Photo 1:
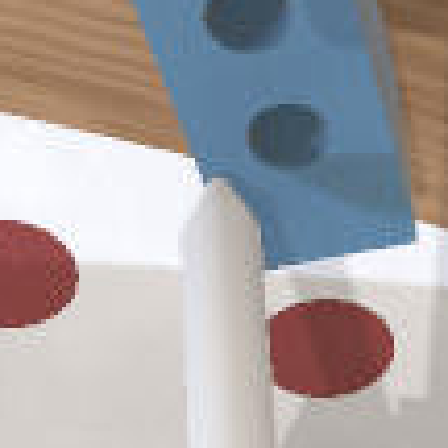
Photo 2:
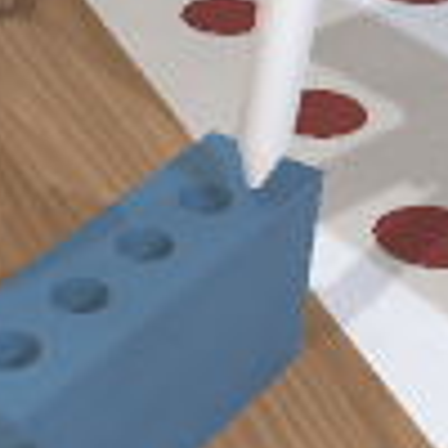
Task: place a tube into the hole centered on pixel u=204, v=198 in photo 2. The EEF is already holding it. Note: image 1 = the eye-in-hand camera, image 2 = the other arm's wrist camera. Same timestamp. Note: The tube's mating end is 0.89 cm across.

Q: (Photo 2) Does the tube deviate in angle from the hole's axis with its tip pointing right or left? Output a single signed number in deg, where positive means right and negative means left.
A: -4.3
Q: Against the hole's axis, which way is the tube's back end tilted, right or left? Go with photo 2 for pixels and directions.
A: right
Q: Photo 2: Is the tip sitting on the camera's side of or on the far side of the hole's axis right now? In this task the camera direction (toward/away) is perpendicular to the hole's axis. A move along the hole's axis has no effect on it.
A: camera's side
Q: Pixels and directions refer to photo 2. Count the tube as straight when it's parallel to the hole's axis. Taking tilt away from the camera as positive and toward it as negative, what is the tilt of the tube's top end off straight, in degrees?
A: +8.3°
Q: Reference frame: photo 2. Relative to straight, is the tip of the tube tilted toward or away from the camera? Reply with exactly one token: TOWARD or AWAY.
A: TOWARD
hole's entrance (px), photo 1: (288, 136)
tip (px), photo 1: (218, 183)
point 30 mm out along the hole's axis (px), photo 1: (293, 304)
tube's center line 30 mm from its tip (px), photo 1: (229, 391)
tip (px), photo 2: (254, 185)
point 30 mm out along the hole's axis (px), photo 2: (218, 26)
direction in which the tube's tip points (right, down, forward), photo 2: [-0.07, 0.81, 0.58]
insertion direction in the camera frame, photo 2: [0.03, 0.73, 0.69]
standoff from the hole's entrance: 5.3 mm
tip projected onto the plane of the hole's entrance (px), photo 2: (251, 213)
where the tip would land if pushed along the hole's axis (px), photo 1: (219, 157)
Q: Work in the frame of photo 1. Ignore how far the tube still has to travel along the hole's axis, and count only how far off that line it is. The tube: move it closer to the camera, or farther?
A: Closer
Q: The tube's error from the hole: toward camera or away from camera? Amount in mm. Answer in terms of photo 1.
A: Away from camera, 3.1 mm.
